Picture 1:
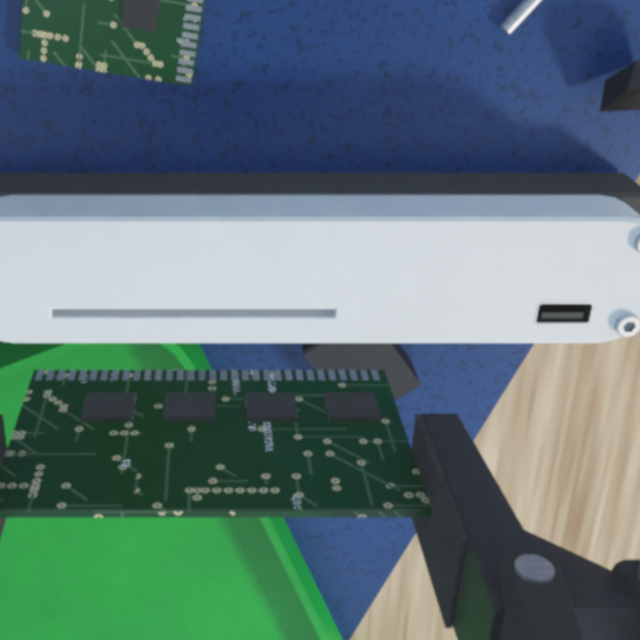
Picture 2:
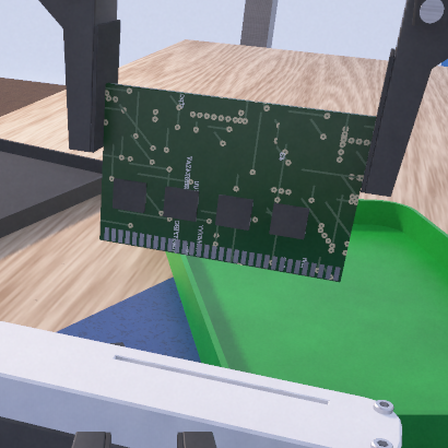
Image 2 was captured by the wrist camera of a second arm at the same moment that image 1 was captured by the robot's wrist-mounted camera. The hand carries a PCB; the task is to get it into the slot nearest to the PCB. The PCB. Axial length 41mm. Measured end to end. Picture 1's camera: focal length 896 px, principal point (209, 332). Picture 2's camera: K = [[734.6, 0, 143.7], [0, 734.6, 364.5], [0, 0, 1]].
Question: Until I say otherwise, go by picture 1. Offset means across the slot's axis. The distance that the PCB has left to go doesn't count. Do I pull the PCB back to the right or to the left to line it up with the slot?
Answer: left
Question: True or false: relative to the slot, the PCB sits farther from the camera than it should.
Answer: False
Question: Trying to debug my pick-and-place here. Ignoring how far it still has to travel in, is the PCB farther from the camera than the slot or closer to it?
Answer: Closer
